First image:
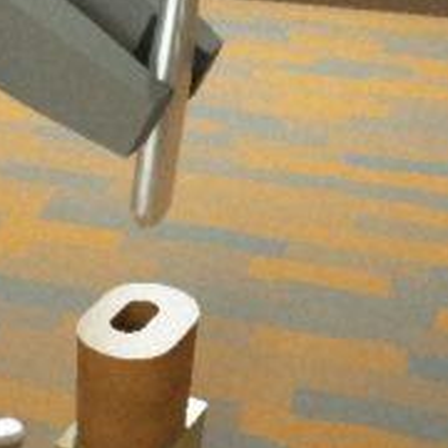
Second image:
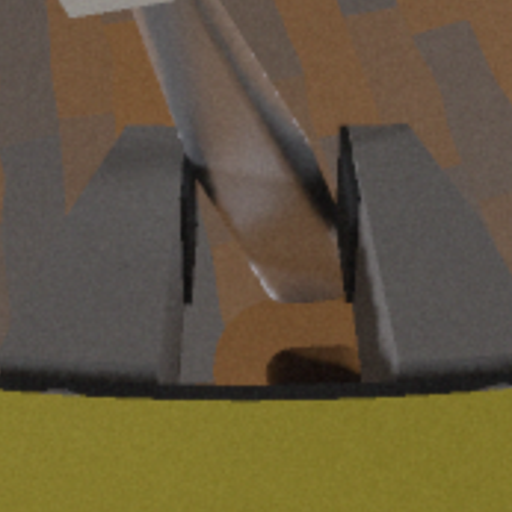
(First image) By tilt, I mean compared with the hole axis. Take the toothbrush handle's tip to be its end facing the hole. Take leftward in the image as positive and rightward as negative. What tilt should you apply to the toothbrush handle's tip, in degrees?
-5°

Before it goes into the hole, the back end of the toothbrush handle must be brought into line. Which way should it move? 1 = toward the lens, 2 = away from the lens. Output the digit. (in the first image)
1

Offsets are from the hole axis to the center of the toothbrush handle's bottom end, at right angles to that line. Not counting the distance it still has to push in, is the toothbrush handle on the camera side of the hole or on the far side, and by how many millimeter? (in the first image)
On the camera side, 3 mm.

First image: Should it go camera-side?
No.

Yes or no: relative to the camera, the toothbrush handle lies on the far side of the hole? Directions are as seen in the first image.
No

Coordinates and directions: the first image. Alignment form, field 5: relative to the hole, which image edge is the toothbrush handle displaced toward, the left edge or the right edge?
Right edge
